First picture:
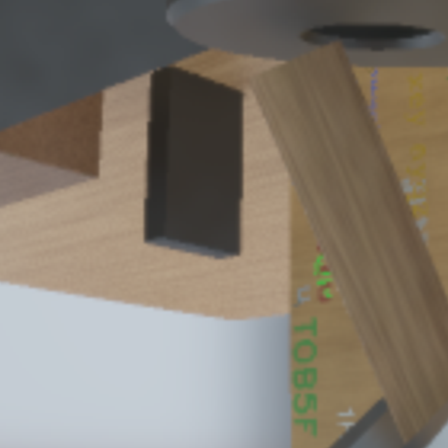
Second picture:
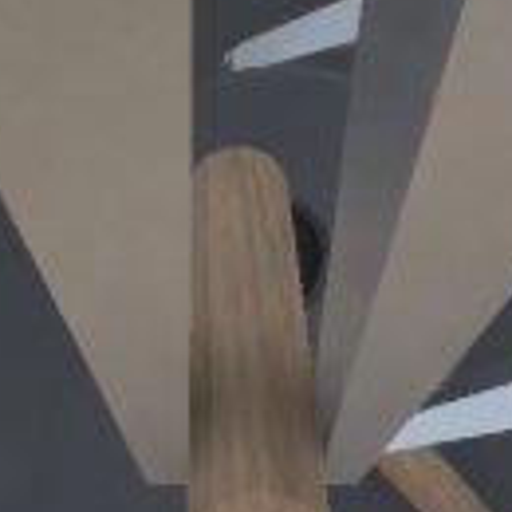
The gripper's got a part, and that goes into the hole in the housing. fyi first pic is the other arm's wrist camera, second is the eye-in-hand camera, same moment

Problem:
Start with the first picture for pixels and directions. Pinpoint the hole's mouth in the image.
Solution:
(372, 37)
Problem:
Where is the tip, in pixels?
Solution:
(293, 59)
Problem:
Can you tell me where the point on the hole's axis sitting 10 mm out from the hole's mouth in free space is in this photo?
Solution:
(371, 112)
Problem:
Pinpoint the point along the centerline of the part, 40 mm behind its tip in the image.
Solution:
(407, 329)
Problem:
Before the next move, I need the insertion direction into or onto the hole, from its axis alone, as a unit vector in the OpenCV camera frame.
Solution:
[0.02, -1.00, 0.04]
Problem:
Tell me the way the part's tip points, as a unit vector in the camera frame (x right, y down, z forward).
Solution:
[-0.39, -0.91, -0.11]
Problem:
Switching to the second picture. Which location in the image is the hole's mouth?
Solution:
(263, 258)
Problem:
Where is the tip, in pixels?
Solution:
(238, 190)
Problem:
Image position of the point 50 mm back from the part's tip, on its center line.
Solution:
(251, 394)
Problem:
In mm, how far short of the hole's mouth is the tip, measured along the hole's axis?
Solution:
3.0 mm
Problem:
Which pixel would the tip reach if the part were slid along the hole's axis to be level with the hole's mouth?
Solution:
(237, 190)
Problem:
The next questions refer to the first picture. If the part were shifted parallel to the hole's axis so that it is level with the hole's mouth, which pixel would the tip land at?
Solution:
(294, 36)
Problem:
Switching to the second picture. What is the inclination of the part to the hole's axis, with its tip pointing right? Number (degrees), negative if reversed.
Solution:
0
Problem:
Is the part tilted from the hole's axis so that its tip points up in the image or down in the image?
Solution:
up
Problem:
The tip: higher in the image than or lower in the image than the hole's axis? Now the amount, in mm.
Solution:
higher, 9.7 mm
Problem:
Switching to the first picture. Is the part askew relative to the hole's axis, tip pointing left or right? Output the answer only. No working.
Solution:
left
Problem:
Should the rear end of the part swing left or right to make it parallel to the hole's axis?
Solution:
left
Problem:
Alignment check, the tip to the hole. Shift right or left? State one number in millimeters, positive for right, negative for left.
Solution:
10.4
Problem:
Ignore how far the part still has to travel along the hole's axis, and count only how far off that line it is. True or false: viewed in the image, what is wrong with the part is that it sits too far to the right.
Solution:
False
